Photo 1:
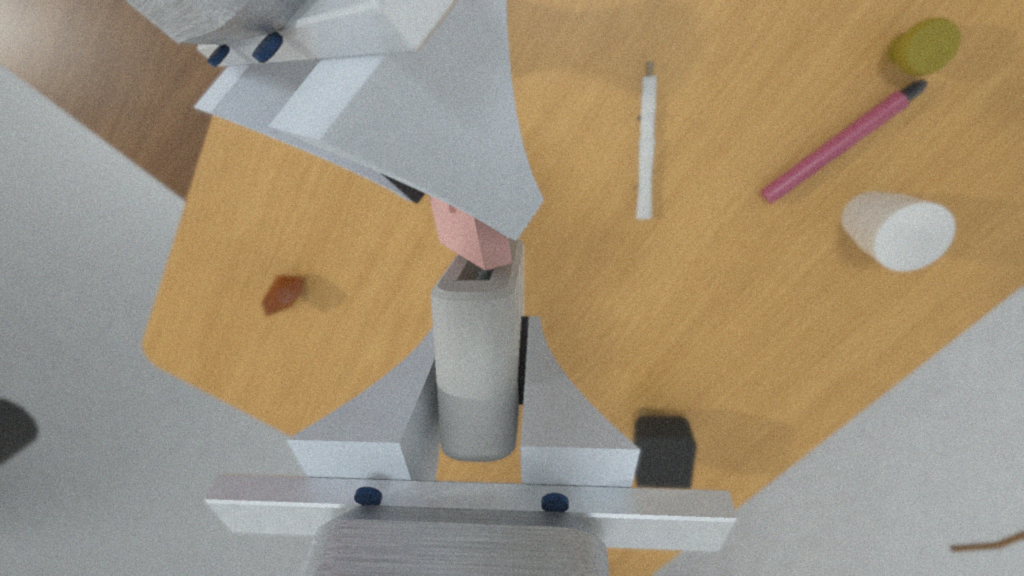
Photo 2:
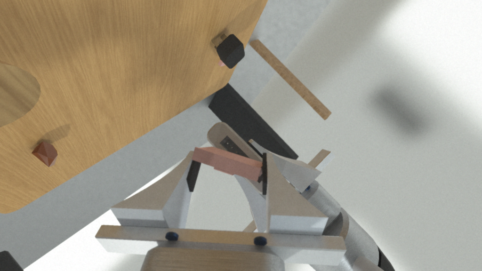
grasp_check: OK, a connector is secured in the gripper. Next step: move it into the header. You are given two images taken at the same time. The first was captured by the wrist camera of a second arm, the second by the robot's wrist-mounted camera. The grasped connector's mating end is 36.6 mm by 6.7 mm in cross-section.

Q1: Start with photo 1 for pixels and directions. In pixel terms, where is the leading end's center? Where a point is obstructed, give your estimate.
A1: [472, 252]
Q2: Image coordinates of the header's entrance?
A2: [483, 259]
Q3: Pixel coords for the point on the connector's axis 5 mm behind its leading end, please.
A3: [468, 233]
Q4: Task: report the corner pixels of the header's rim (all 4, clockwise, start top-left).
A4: [478, 243], [503, 243], [489, 280], [456, 280]
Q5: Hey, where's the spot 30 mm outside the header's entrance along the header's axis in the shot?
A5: [479, 132]
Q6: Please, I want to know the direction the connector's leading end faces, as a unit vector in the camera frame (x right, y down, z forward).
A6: [0.17, 0.93, 0.34]
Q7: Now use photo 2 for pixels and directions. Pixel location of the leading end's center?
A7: [236, 159]
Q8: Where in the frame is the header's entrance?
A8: [242, 158]
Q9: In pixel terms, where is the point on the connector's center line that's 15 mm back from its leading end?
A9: [230, 161]
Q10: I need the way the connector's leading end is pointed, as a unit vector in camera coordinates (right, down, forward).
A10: [0.22, 0.01, 0.98]
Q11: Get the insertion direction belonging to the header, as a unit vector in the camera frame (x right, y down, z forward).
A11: [0.14, 0.16, 0.98]
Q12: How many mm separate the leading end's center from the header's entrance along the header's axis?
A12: 1.2 mm
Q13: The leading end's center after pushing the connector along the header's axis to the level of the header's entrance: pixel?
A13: [237, 159]
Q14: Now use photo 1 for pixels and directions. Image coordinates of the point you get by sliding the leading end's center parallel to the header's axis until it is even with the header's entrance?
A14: [472, 256]
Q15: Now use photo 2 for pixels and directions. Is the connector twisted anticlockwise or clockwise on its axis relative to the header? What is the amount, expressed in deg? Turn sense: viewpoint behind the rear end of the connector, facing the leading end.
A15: 27.1 deg anticlockwise
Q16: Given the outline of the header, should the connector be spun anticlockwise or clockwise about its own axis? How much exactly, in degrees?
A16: 27.1 deg clockwise
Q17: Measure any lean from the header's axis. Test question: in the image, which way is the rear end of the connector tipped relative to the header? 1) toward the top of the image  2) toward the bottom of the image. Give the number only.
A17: 2
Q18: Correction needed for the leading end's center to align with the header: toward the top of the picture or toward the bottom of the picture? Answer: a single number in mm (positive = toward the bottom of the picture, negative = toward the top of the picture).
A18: -0.7
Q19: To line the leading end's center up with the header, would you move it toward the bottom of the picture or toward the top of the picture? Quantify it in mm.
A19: 0.7 mm up
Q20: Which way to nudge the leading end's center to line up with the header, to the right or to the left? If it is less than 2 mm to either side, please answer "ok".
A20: right
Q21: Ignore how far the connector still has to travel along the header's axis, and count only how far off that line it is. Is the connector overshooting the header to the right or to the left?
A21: left
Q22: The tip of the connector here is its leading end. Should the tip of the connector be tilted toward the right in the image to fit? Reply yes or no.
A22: no
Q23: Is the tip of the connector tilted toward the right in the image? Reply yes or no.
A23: yes
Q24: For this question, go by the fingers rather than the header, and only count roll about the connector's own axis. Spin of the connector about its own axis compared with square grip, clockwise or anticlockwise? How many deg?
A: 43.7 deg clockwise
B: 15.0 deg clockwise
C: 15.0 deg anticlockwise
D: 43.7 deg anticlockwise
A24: B
